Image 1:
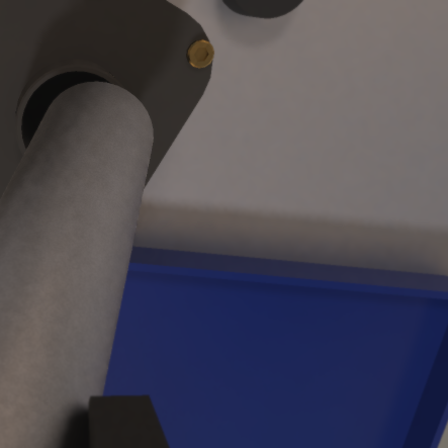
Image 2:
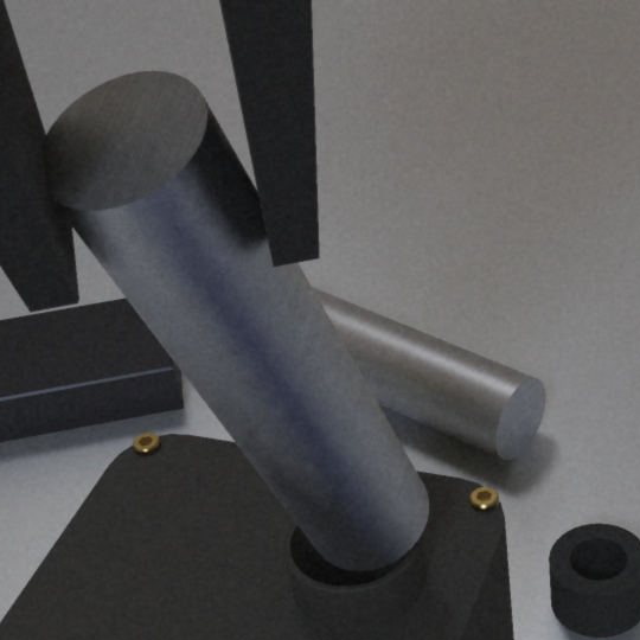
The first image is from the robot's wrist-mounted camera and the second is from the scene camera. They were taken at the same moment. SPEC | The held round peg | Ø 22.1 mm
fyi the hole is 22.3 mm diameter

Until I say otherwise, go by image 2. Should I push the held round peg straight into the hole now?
Not yet. Tilt the held round peg's back end 13 deg to the right and 14 deg further from the camera, pivoting on its tip. Move the held round peg 3.8 mm to the left. Then guide it straight in.
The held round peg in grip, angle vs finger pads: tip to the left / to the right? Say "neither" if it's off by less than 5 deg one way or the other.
Right
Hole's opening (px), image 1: [75, 127]
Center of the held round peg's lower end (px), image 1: [97, 135]
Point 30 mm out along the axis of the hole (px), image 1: [88, 161]
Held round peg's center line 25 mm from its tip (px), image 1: [75, 197]
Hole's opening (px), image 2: [351, 539]
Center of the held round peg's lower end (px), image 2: [369, 514]
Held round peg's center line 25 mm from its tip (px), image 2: [321, 442]
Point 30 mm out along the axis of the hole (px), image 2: [328, 413]
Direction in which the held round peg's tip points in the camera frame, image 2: [0.25, 0.50, 0.83]
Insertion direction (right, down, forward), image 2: [0.07, 0.73, 0.68]
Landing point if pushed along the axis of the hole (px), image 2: [373, 537]
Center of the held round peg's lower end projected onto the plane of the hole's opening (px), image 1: [94, 130]
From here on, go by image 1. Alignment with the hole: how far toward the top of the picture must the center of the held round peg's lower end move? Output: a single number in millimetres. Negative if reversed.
0.6
